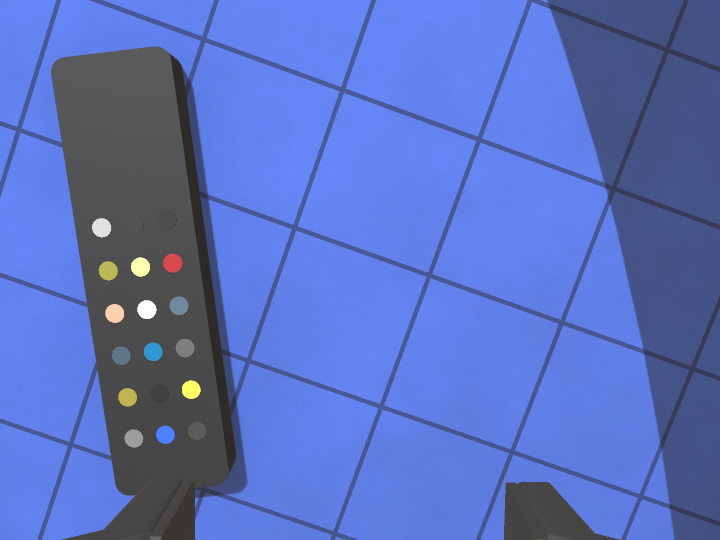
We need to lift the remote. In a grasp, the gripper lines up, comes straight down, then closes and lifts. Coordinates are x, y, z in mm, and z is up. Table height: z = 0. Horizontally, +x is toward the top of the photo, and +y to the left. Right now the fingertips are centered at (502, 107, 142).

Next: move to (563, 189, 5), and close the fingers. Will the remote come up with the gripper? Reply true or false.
true

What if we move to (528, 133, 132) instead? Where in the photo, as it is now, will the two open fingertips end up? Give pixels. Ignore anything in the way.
(79, 384) and (373, 387)

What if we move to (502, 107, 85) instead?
(239, 429) and (462, 431)

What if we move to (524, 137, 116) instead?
(91, 381) and (356, 383)
